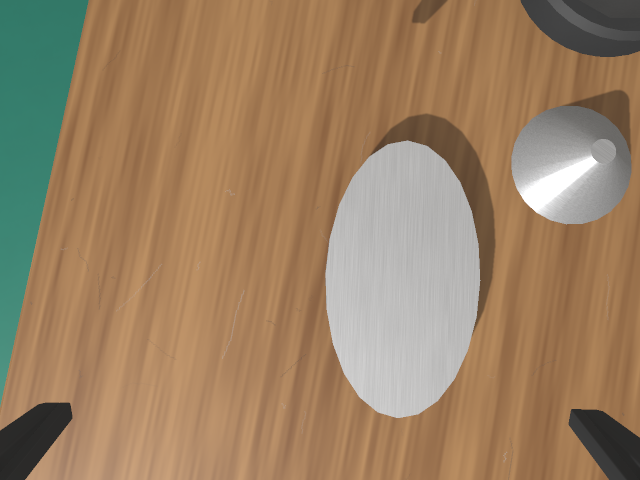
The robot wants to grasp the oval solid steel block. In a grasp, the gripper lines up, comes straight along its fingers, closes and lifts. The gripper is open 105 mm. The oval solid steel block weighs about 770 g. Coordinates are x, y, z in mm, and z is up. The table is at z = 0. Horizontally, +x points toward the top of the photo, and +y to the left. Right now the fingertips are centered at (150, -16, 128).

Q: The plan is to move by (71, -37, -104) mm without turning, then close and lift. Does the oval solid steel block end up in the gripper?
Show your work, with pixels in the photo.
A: Open fingertips: (285, 172) and (527, 175)
Their height above the table: 23 mm
Way in: clear.
Between the pads: nothing. They close 8 mm short of it.
Answer: No
